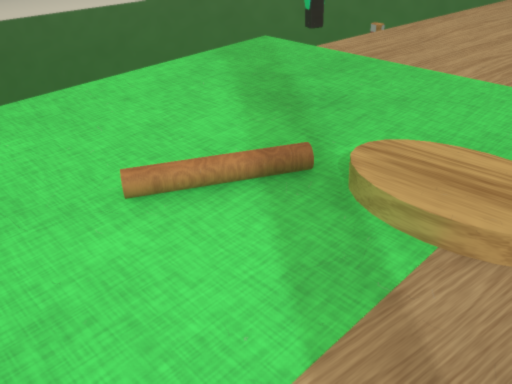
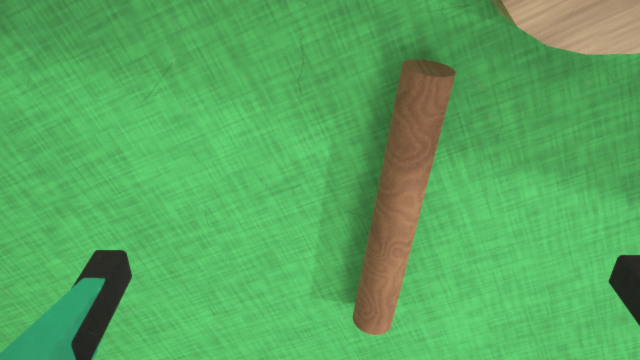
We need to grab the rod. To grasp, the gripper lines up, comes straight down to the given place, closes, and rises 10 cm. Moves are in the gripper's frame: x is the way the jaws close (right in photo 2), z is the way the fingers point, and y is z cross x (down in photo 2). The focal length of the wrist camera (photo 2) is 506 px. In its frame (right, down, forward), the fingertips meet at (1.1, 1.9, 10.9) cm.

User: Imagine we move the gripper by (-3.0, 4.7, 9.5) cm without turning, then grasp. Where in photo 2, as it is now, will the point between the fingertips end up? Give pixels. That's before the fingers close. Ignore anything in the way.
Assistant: (277, 204)

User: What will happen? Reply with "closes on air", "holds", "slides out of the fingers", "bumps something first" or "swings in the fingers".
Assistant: bumps something first

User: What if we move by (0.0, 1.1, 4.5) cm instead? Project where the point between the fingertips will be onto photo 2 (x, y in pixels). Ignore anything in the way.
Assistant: (357, 196)

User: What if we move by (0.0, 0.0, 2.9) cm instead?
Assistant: (362, 195)

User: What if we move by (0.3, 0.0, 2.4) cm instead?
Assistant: (376, 206)

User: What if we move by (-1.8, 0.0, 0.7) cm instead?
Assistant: (287, 246)

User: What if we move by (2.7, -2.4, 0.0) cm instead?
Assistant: (514, 171)
